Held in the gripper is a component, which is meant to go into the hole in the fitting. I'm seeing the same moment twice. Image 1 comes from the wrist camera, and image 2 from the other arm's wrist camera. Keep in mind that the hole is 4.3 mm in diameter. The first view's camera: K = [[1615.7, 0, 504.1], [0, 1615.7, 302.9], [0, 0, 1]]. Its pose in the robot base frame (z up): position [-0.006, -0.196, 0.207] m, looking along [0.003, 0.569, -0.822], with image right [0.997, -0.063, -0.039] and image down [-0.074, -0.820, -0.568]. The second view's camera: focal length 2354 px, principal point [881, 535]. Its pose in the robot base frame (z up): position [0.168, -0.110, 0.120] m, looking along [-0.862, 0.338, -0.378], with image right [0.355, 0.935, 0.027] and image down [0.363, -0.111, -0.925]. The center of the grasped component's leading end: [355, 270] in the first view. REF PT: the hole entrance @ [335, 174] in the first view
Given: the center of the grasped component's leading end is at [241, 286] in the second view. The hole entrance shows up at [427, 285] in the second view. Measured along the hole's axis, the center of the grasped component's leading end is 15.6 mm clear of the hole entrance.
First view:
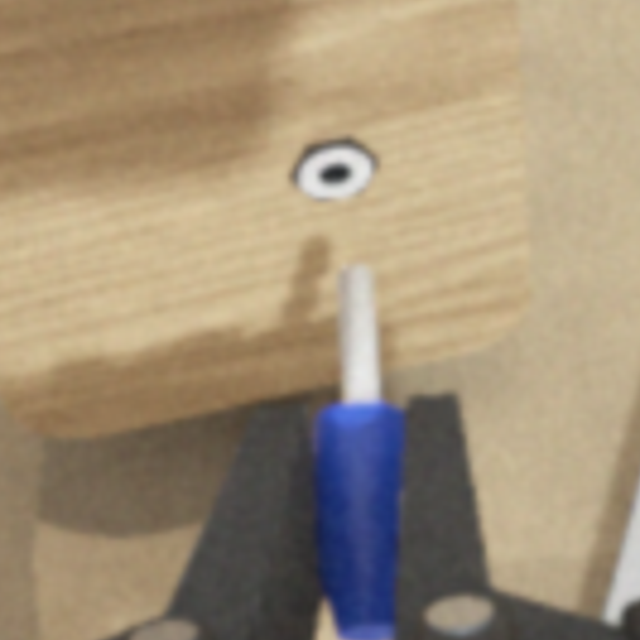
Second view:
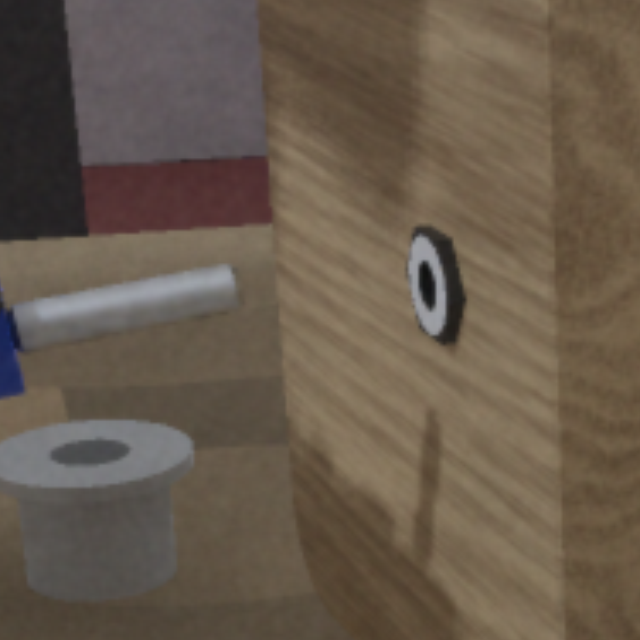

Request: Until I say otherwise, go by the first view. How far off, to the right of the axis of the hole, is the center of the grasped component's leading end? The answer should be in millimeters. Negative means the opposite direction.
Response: -0.4

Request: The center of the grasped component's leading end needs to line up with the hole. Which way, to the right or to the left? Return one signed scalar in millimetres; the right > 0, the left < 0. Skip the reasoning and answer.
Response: 0.4

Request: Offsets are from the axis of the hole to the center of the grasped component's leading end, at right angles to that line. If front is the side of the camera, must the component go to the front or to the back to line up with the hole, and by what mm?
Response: To the back, 1.8 mm.
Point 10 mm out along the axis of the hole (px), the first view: [351, 240]
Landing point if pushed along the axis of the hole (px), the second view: [424, 263]

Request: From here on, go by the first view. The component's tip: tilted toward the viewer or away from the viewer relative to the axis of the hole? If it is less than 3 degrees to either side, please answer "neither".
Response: Toward

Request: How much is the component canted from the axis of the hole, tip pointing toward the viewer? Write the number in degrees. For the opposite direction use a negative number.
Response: 7
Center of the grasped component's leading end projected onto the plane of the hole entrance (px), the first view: [330, 164]
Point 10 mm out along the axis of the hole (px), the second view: [311, 300]
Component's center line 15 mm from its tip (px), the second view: [49, 323]

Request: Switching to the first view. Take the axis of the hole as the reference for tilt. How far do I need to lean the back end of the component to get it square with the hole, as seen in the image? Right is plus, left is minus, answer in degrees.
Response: 10°

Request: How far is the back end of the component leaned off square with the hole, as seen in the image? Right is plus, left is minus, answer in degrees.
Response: -10°
